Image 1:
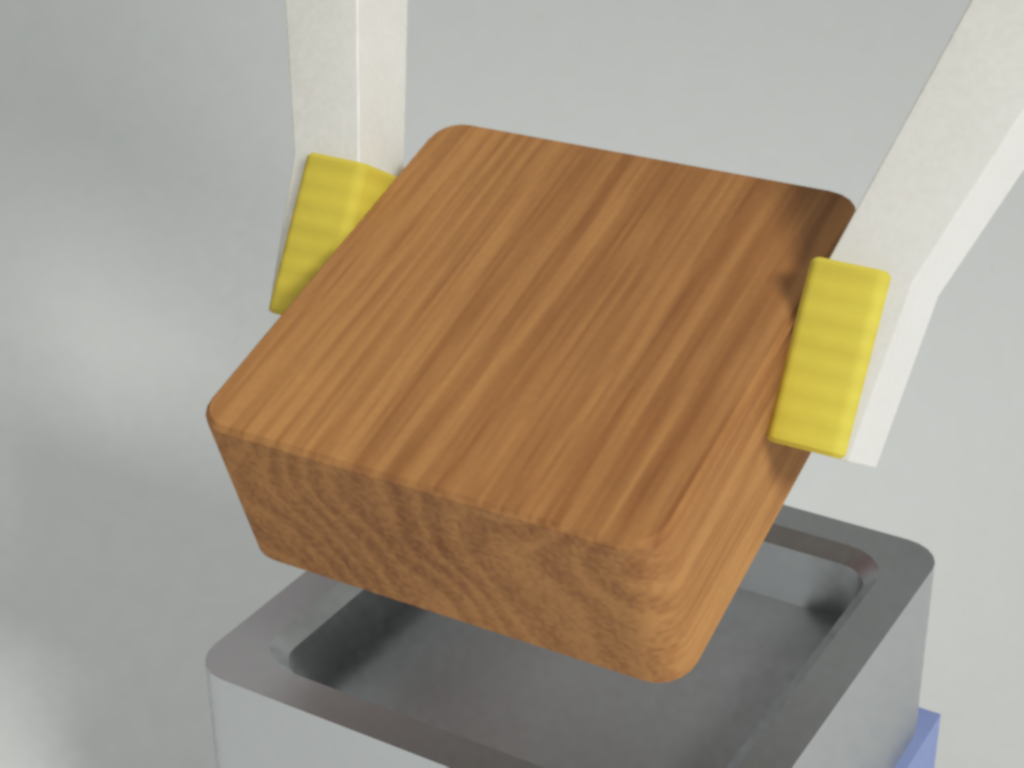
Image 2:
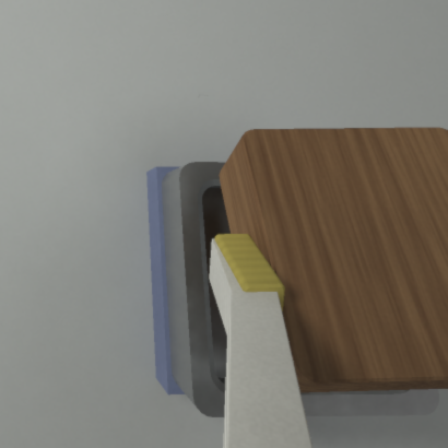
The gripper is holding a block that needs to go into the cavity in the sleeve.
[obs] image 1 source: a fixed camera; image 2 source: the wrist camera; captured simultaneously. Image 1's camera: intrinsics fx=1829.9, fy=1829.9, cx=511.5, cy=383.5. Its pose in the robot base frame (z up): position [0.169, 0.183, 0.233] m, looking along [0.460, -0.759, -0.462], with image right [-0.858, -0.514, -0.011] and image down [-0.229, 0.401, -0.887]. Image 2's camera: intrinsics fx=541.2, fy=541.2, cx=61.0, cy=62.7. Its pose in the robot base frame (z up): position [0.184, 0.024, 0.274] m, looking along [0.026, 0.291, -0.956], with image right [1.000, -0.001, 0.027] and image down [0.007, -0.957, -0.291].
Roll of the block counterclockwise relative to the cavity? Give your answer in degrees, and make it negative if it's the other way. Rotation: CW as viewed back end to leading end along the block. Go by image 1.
1

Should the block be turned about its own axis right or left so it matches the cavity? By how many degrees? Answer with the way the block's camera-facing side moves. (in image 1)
left, 1°

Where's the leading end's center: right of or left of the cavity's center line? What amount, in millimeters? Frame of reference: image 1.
left, 2.5 mm

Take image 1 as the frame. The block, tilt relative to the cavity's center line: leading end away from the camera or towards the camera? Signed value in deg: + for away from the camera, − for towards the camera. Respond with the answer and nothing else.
17

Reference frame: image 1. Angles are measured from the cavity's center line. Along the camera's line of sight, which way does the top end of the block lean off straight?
Toward the camera

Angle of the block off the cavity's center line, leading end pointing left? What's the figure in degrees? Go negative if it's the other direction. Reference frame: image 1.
-9

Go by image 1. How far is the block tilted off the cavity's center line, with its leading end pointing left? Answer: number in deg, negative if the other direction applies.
-9

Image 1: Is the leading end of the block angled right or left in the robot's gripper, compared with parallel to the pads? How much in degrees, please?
0°

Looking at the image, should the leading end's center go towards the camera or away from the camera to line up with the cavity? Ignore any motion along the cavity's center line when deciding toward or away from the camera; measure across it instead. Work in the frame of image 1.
away
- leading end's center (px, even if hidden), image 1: (565, 444)
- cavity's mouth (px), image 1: (583, 605)
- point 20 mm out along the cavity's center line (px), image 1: (585, 473)
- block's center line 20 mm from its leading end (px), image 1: (538, 323)
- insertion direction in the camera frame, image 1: [0.01, 0.89, 0.46]
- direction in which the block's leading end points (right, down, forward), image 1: [0.17, 0.71, 0.68]
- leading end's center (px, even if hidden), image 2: (344, 264)
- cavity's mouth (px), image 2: (302, 281)
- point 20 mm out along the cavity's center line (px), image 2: (336, 288)
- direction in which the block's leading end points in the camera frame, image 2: [-0.02, 0.58, 0.81]
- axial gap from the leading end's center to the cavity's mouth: 27.5 mm
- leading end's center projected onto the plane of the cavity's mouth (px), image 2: (297, 258)
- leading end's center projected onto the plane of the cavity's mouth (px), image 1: (564, 632)
